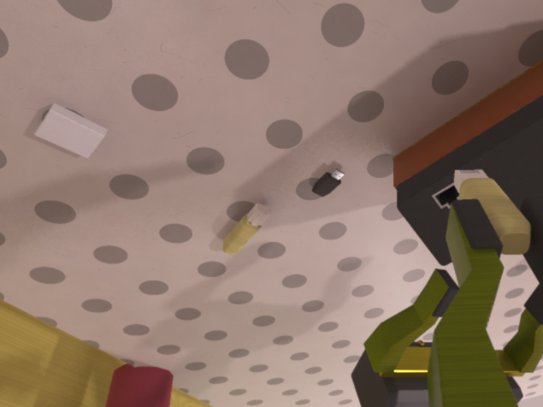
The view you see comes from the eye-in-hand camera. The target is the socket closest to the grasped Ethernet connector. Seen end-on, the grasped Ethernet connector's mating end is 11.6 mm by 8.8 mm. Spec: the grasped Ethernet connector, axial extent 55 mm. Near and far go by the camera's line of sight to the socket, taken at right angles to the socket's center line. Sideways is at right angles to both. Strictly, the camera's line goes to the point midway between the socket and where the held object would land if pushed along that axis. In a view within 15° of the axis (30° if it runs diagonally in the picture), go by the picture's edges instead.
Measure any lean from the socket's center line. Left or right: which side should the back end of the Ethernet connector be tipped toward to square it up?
Left
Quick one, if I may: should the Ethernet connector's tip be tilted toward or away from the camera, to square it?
Away
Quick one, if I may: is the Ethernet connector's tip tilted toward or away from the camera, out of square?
Toward
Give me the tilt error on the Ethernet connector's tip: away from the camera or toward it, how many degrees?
Toward the camera, 2°
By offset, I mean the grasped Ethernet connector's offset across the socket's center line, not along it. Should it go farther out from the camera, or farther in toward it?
Farther out from the camera, 19.1 mm.
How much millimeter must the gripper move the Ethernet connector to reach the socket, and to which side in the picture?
11.4 mm to the left
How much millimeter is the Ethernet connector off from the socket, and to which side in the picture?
11.4 mm to the right
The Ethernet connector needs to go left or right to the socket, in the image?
Left
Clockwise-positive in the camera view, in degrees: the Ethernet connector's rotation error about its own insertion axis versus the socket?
36°
